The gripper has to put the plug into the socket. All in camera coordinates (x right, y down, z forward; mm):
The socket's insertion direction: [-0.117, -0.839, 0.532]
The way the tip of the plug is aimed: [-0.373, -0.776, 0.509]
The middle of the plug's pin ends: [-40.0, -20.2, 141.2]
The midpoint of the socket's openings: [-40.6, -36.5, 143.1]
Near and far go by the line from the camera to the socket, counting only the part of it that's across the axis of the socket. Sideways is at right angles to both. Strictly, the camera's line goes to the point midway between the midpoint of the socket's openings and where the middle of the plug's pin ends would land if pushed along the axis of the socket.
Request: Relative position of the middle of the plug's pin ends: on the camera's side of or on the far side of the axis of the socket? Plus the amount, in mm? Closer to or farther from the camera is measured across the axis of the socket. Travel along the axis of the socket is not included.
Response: far side, 7.1 mm

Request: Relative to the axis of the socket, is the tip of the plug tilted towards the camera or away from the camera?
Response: away

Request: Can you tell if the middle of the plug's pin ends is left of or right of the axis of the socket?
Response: right

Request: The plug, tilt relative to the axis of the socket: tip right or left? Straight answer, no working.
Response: left
